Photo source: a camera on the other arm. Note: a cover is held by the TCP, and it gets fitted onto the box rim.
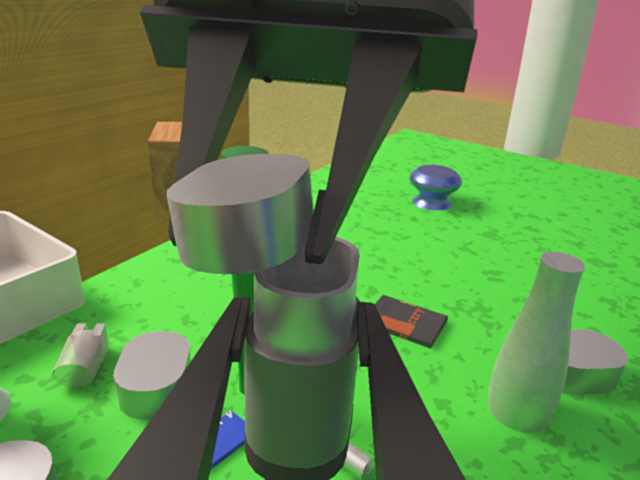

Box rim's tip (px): [309, 261]
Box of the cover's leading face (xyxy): [179, 209, 314, 274]
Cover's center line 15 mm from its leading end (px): [243, 187]
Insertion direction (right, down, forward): [-0.06, 0.90, 0.43]
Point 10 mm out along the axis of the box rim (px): [311, 230]
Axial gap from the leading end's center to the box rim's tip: 0.7 cm
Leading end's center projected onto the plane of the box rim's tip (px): [250, 257]
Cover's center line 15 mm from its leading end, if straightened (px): [250, 187]
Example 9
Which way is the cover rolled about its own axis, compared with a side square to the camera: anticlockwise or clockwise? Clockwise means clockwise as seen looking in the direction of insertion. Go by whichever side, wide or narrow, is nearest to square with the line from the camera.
Clockwise
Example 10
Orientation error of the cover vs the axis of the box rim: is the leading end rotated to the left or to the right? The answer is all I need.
Right
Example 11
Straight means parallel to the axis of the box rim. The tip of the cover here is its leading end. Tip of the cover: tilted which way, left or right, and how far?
7° to the right
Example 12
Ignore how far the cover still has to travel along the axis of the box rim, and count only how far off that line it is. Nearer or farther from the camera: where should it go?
nearer
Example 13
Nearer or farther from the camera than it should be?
farther
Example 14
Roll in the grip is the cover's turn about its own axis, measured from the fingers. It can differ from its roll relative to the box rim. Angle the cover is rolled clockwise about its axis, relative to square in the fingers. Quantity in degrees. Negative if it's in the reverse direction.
+4
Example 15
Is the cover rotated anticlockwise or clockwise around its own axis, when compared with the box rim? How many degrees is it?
Clockwise, 4 deg
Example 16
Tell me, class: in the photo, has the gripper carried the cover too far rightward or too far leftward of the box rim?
It has carried it too far leftward.
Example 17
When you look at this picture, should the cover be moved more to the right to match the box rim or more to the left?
right
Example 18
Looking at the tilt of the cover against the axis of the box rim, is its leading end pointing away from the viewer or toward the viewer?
Toward
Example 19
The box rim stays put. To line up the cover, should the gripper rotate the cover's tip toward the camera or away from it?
Rotate the tip 2° away from the camera.
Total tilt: 7 deg
